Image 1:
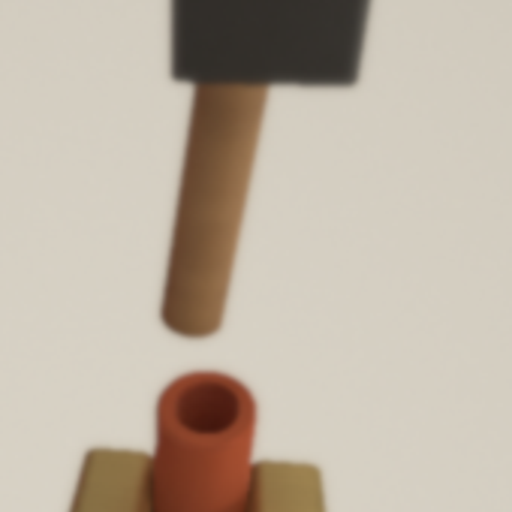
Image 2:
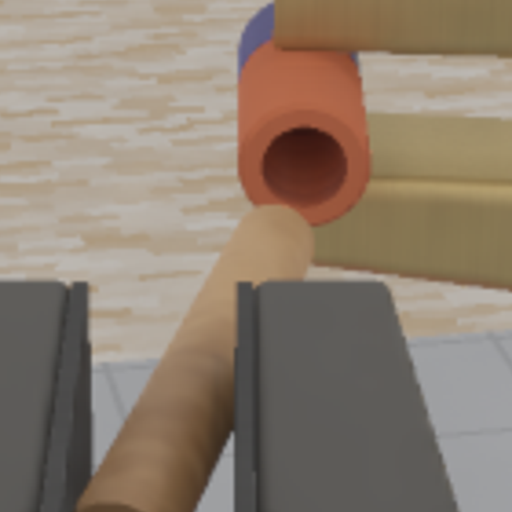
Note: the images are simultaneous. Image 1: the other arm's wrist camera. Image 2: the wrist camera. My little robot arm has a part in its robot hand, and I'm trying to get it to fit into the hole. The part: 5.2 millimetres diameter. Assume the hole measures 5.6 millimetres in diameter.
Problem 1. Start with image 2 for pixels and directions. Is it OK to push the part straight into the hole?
Not yet. Swing the part's tail end 8.9 degrees right and 5.5 degrees to the far side, pivoting on its tip. Move the part 0.0022 m right and 0.0017 m to the near side. Then slide it straight in.
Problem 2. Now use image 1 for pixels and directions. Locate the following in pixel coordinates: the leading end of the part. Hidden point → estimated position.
(191, 317)
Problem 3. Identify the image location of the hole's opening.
(206, 407)
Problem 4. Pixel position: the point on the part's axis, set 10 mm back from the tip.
(209, 212)
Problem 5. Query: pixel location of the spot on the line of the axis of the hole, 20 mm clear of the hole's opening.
(220, 237)
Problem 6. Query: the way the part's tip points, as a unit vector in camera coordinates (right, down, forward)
[-0.08, 0.64, 0.76]
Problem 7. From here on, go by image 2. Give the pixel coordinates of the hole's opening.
(304, 167)
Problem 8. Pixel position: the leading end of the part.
(274, 244)
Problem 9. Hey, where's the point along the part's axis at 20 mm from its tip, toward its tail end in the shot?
(220, 347)
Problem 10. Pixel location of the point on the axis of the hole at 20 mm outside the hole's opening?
(311, 287)
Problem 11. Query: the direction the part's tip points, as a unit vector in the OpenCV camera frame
[0.14, -0.34, 0.93]
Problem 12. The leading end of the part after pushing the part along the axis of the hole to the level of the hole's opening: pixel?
(272, 193)
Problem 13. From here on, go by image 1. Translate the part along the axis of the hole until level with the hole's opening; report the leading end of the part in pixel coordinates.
(187, 386)
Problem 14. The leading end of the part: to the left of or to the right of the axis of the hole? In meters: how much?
Left, 0.0018 m
